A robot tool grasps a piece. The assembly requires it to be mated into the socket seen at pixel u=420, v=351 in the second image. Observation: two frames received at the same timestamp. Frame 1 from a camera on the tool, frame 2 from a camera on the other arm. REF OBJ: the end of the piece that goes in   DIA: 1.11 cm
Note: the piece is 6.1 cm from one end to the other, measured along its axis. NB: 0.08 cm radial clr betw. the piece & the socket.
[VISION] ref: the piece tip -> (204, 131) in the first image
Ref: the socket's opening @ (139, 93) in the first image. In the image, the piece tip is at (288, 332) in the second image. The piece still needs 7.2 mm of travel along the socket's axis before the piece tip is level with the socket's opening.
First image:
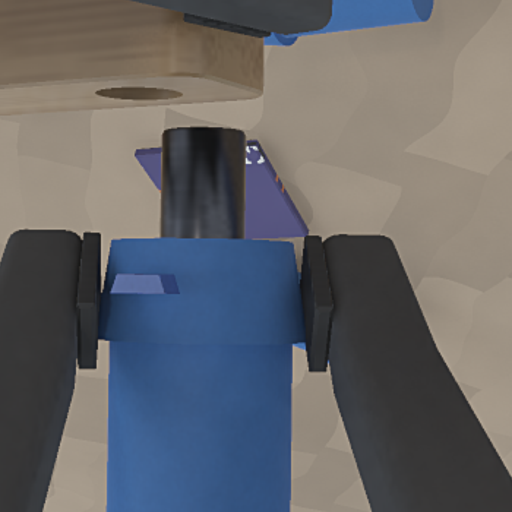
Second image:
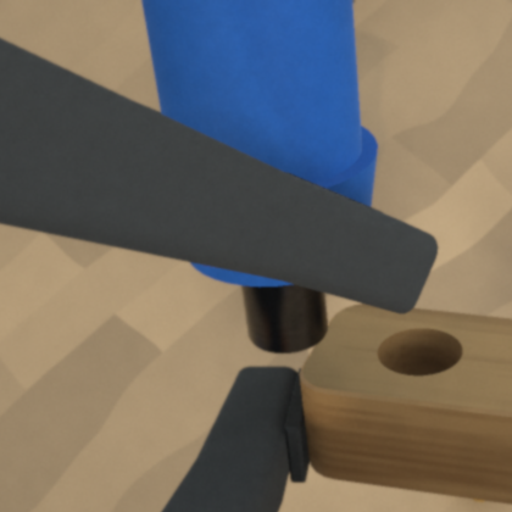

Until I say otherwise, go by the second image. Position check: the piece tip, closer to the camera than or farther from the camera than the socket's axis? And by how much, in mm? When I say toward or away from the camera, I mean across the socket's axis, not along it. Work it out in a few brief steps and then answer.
The second image: leading end at (288, 332), socket at (420, 351)
The first image: leading end at (204, 131), socket at (139, 93)
Let g be the gap along the axis, d the offset away from the second image's camera, and s the offset to the right in the second image
s ≈ -18.5 mm
In the second image it looks 3.3 mm out along the axis: 0.83 g + 0.55 d + 0.04 s = 3.3
In the first image it looks 8.6 mm across the axis (right is positive): 0.79 d - 0.61 s = 8.6
Solving: g = 7.1 mm, d = -3.4 mm
Final answer: 3.4 mm closer
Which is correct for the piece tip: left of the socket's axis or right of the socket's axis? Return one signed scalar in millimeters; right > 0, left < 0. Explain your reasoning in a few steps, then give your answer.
Leading end at (288, 332), socket at (420, 351)
Gap along the axis ≈ 7.2 mm
Pushed straight in, it lands at (293, 375)
Its miss has a component of 127.9 px left
Scale that way ≈ 6.9 px/mm
Offset = 127.9 / 6.9 = 18.5 mm
Final answer: -18.5
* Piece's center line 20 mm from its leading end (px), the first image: (201, 284)
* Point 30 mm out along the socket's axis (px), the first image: (135, 302)
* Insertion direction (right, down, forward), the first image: [0.01, -1.00, 0.03]
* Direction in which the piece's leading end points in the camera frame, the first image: [0.01, -1.00, 0.03]
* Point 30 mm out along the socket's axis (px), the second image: (412, 163)
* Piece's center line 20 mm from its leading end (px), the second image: (273, 202)
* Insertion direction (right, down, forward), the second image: [0.00, 0.83, 0.56]
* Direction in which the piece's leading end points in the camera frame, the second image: [0.00, 0.83, 0.56]
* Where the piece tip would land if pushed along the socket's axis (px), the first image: (204, 76)
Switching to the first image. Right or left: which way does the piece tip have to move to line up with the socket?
Left
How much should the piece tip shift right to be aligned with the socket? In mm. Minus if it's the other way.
-9.0
